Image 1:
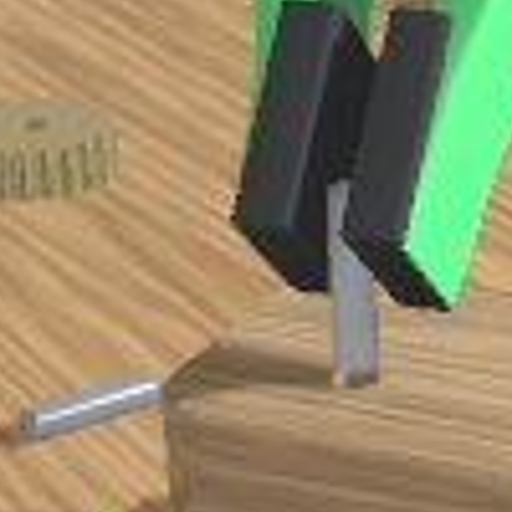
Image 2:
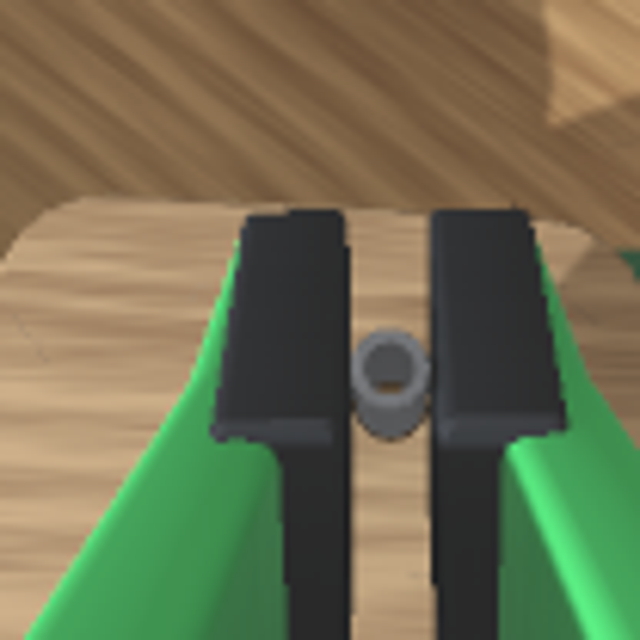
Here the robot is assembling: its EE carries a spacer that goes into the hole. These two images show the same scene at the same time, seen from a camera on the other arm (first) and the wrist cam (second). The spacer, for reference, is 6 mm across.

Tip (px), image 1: [355, 362]
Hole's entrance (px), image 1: [355, 377]
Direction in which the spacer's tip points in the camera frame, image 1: [0.00, 0.83, 0.56]
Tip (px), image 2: [390, 402]
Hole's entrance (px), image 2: [390, 404]
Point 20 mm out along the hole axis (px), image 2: [389, 376]
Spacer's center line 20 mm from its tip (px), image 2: [389, 373]
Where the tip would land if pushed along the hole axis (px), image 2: [390, 405]
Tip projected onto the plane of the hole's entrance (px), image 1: [355, 377]
